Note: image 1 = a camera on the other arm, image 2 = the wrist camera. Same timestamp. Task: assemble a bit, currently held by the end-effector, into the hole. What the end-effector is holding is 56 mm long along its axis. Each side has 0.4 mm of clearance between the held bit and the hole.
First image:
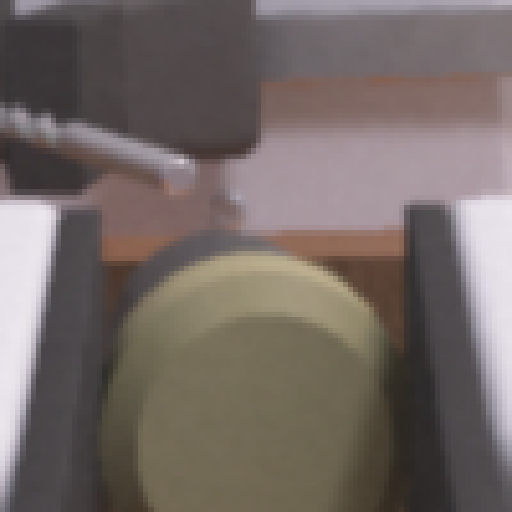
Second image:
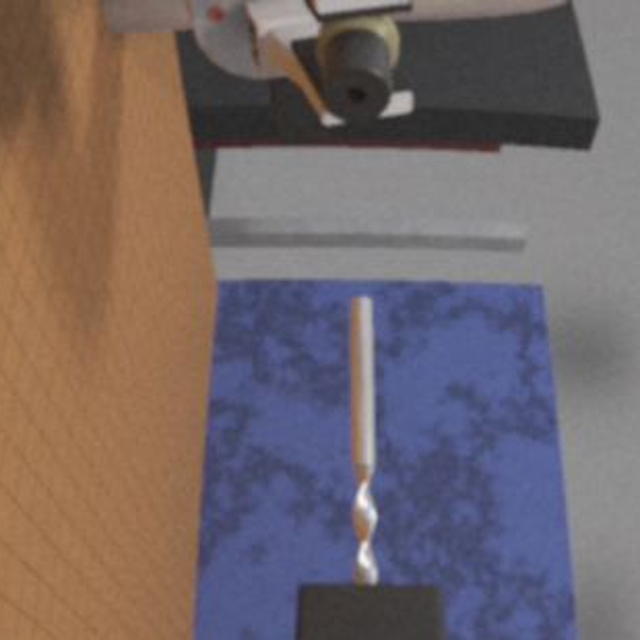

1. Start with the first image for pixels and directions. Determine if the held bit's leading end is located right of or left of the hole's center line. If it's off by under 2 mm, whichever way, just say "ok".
right
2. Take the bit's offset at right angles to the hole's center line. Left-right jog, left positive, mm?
3 mm
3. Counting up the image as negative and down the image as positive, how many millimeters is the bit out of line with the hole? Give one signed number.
-2 mm
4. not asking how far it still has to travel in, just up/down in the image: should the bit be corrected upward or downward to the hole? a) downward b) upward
a
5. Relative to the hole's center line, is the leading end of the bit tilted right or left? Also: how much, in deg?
right, 19°
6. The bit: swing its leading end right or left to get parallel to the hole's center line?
left
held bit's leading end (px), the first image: (180, 176)
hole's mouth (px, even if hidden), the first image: (218, 342)
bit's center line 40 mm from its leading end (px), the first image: (17, 121)
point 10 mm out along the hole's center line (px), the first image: (203, 309)
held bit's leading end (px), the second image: (360, 299)
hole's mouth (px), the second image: (355, 96)
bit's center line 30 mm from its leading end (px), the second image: (363, 502)
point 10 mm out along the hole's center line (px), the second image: (354, 125)
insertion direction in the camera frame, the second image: [-0.02, -0.87, 0.50]
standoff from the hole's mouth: 57 mm
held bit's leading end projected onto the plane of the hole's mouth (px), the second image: (364, 85)
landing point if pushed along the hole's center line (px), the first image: (258, 313)
